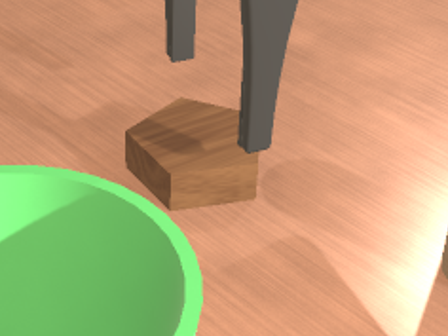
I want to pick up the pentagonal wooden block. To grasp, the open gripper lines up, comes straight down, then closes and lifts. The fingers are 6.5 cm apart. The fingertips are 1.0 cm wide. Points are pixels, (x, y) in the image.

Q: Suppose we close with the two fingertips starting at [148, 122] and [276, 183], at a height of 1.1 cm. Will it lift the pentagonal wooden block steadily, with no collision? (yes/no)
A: yes
